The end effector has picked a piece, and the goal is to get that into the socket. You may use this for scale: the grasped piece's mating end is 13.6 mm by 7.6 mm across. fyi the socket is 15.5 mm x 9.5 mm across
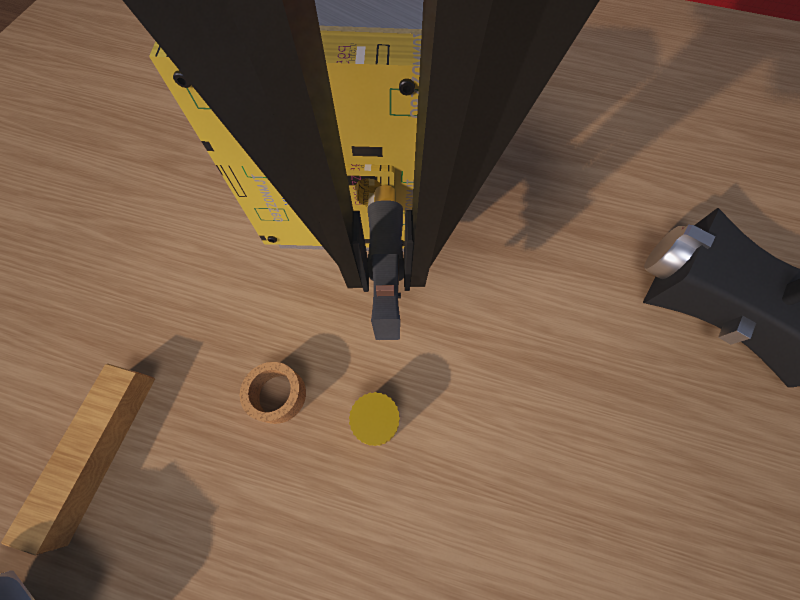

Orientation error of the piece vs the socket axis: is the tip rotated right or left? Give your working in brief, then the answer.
Tip at x=385, y=196
50 mm back along its center line: x=386, y=329
If it were straight, that would be at x=379, y=327
The difference has a component of 7.9 px right
At about 3.19 px/mm, that's 7.9 / 3.19 = 2.5 mm
Its back end leans asin(2.5 / 50) = 3° that way, so its tip points left
Answer: Left
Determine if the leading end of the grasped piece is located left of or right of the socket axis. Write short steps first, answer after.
Tip at x=385, y=196, socket at x=369, y=193
Gap along the axis ≈ 0.5 mm
Pushed straight in, it lands at x=385, y=195
Its miss has a component of 16.0 px right
Scale that way ≈ 2.77 px/mm
Offset = 16.0 / 2.77 = 5.8 mm
Answer: Right
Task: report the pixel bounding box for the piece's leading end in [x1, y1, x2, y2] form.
[375, 185, 395, 206]
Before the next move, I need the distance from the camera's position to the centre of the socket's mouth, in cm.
14.0 cm
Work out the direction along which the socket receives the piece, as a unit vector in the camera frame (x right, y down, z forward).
[0.03, -0.92, 0.38]
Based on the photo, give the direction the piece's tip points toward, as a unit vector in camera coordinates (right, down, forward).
[-0.02, -0.94, 0.34]
